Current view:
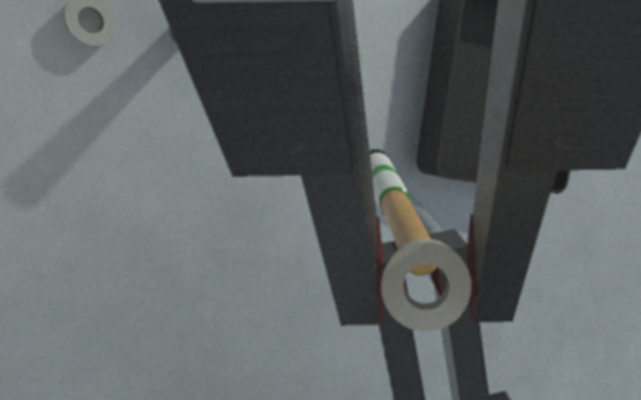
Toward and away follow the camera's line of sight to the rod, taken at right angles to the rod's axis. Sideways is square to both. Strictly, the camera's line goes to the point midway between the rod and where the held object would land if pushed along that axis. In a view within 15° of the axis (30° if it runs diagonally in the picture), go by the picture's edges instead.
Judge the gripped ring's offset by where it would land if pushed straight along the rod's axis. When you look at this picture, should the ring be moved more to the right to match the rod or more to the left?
right
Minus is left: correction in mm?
2 mm
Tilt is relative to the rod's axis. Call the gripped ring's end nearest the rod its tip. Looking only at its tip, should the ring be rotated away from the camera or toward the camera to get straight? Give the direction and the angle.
Toward the camera, 16°
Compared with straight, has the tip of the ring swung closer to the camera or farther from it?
farther
